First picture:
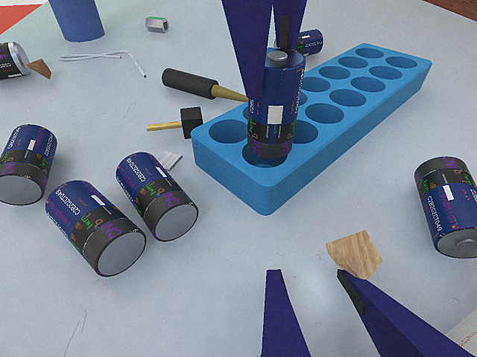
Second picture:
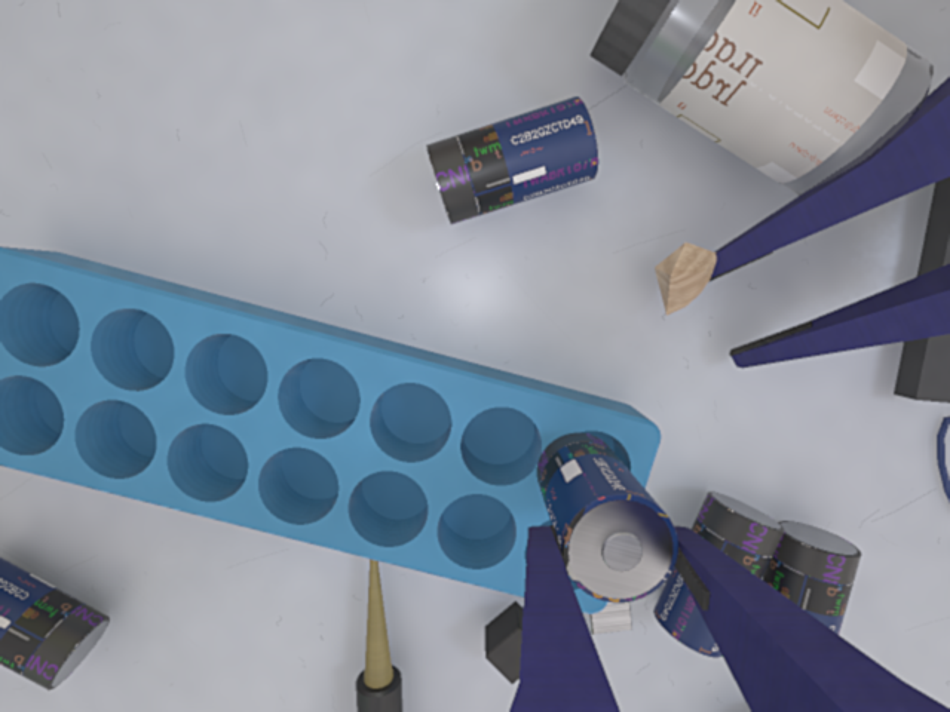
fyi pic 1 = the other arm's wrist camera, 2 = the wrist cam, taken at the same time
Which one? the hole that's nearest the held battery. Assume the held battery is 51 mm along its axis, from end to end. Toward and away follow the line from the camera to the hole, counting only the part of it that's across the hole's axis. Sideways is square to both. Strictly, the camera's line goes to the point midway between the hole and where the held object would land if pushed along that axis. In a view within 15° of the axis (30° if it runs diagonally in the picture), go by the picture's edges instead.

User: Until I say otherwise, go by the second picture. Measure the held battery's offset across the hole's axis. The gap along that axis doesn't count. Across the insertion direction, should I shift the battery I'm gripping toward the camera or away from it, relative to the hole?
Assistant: I should shift it away from the camera.
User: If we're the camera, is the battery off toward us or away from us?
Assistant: toward us
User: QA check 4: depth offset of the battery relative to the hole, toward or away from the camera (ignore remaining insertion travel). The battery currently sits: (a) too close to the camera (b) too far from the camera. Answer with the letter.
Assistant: a
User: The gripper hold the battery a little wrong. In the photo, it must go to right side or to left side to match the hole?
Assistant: Right side
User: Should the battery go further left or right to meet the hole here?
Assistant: right
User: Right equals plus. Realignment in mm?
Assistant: 4.0 mm
